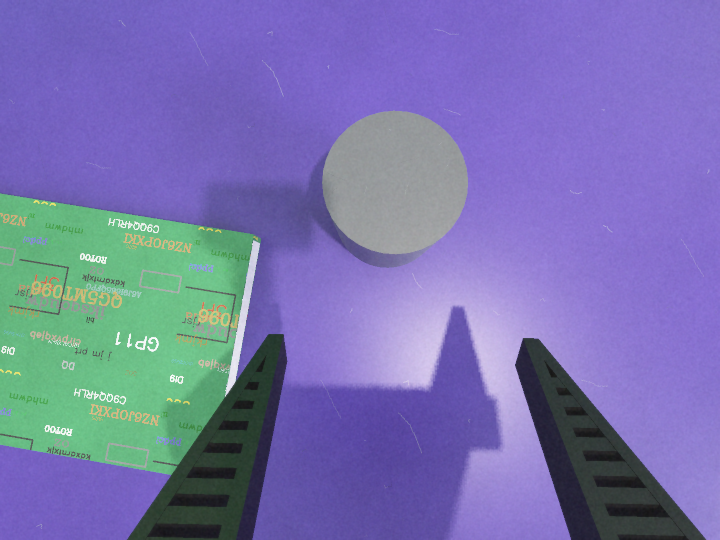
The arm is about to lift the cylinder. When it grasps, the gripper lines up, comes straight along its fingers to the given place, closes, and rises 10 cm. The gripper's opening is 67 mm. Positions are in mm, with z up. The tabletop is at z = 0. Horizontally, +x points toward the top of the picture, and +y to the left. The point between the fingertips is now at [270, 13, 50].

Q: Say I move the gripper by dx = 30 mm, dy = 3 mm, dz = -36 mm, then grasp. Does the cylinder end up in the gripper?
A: No.
